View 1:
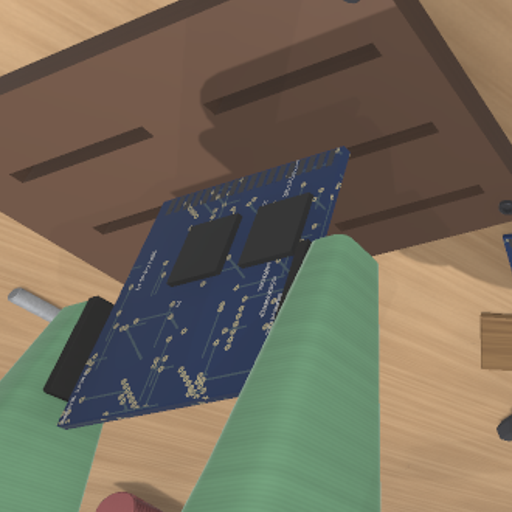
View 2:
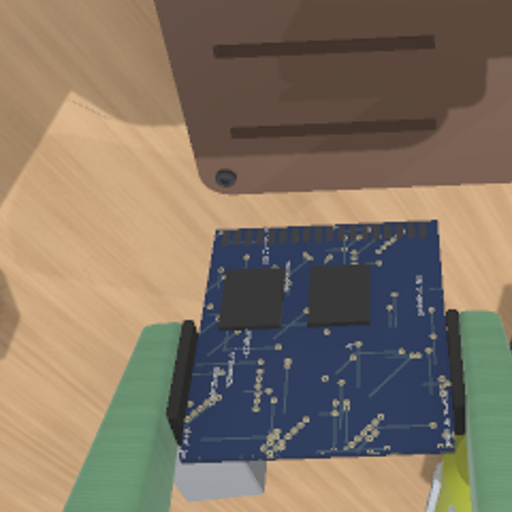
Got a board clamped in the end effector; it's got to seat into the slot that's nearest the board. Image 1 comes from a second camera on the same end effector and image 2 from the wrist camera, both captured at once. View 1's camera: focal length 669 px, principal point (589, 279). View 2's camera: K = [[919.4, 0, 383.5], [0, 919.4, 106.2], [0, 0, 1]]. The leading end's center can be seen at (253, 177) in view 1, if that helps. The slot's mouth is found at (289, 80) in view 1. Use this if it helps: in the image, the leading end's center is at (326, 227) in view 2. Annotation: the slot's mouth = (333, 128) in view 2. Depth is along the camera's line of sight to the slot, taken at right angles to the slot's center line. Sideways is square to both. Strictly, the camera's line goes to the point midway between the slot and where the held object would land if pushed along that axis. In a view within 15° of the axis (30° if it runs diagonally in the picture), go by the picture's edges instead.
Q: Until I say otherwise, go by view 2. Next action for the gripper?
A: It's lined up and straight, so guide it straight in.

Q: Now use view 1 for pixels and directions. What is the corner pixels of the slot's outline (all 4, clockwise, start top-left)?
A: (202, 104), (372, 42), (382, 56), (215, 115)

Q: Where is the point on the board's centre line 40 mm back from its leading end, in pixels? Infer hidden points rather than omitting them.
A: (169, 392)

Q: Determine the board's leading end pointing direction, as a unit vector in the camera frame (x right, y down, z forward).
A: [0.00, -0.82, 0.57]

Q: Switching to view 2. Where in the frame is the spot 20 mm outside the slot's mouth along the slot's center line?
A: (330, 204)

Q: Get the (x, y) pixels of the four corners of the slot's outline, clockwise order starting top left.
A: (229, 127), (436, 118), (436, 130), (232, 139)

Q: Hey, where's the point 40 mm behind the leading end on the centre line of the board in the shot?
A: (318, 440)

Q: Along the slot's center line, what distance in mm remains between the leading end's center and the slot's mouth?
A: 25.4 mm

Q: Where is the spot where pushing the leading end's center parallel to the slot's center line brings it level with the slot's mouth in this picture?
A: (331, 128)

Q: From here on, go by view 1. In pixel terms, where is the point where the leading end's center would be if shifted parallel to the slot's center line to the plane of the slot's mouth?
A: (291, 80)
